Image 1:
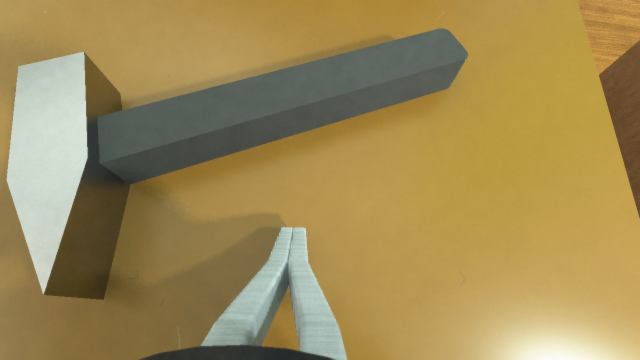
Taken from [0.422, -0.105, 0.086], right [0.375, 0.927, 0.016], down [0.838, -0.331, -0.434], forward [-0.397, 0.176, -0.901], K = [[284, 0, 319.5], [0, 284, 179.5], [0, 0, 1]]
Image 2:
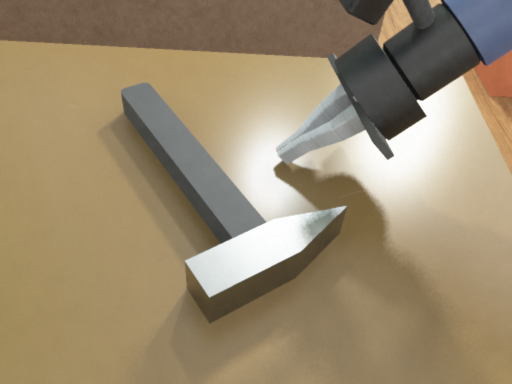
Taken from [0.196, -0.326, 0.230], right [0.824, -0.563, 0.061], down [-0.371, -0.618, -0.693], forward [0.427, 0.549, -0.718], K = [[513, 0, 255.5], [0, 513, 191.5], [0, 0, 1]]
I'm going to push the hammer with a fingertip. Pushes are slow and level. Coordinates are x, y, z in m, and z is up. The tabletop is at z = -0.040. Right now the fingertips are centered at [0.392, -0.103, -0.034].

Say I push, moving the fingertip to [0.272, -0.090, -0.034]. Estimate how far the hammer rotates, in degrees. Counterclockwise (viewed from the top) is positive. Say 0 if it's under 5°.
40

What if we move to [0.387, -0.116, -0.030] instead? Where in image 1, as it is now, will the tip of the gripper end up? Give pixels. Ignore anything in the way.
[258, 240]
